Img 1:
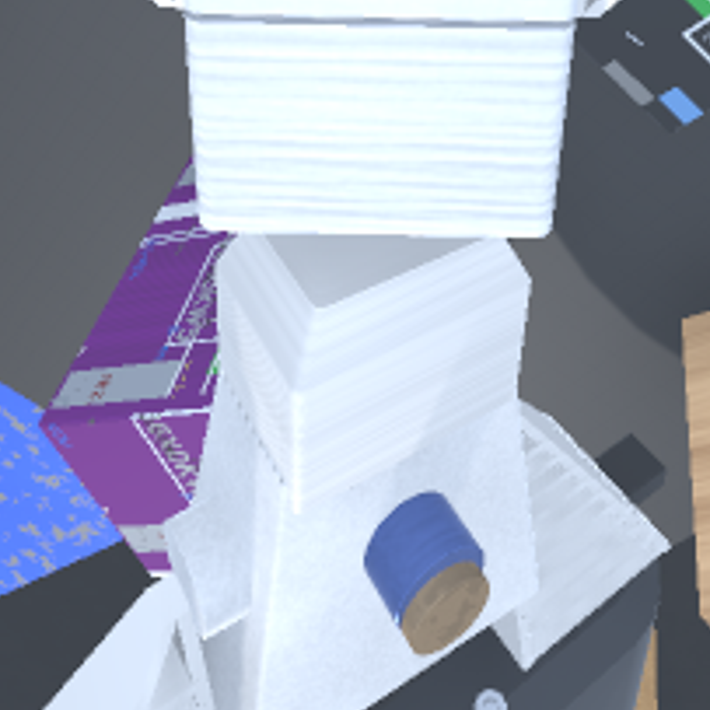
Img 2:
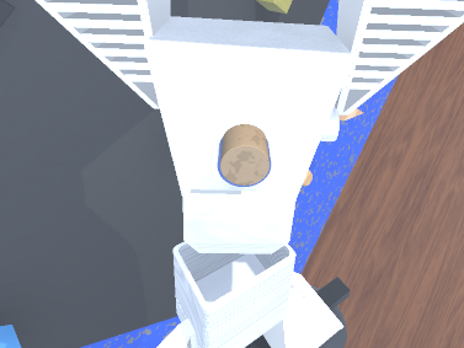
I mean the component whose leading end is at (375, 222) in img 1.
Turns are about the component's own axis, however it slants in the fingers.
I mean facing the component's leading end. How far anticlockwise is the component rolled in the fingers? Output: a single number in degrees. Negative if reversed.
-3.0
